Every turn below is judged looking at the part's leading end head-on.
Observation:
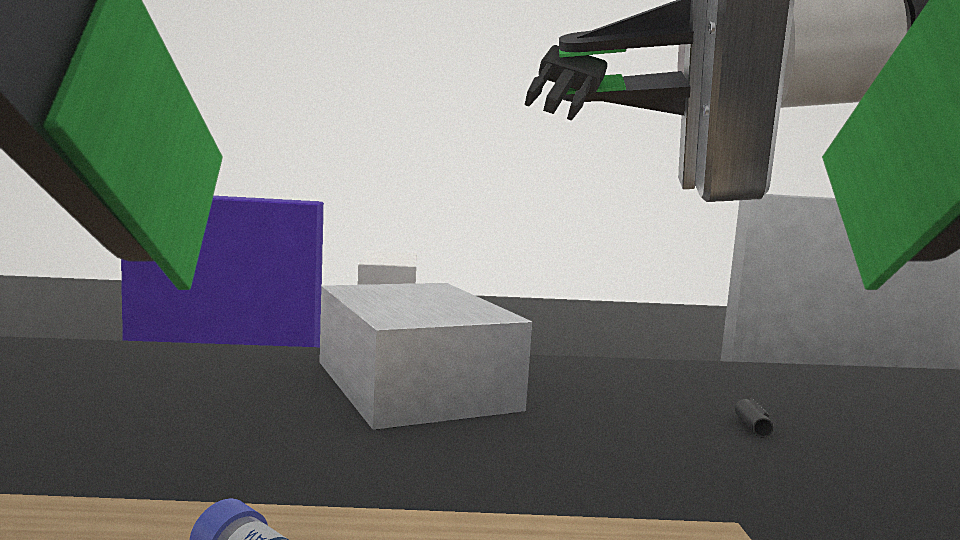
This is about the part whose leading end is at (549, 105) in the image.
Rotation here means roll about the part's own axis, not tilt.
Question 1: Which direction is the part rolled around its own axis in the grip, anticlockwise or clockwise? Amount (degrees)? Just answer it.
18° clockwise
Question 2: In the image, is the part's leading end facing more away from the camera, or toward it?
Toward
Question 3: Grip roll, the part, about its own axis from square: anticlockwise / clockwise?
Clockwise
